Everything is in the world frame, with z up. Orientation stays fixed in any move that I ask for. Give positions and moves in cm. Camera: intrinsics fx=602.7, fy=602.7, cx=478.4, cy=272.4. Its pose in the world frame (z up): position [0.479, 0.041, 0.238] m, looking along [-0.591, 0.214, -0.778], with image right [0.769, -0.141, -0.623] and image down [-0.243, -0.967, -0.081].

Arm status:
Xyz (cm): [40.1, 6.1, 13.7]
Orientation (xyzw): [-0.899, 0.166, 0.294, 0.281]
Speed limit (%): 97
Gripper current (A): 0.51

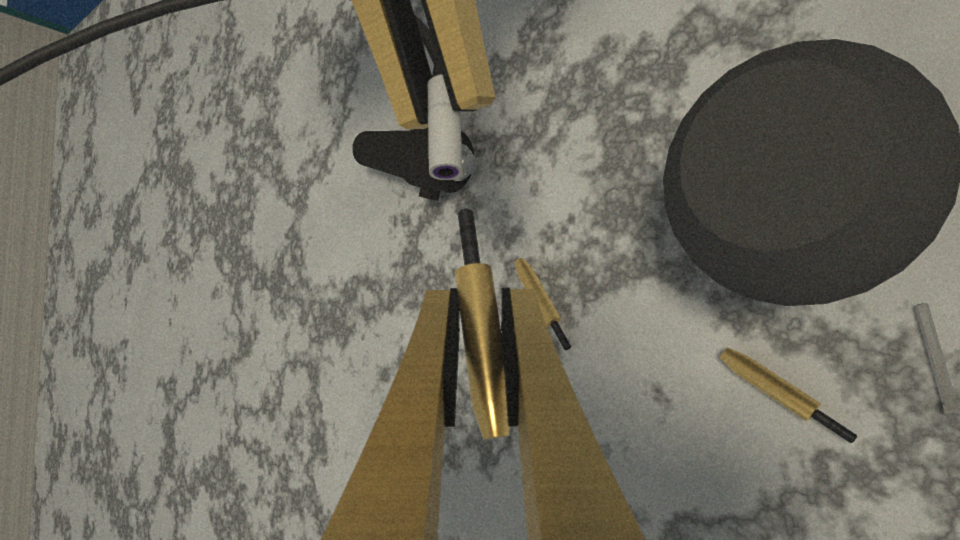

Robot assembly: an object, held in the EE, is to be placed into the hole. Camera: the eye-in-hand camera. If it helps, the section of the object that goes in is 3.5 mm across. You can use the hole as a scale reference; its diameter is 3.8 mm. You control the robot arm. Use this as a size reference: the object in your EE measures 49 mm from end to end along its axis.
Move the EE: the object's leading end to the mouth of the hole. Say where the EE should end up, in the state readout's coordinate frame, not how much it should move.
[39.9, 7.0, 13.9]
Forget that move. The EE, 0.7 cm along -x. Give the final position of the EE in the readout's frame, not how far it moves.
[39.4, 6.1, 13.7]
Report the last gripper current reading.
0.51 A
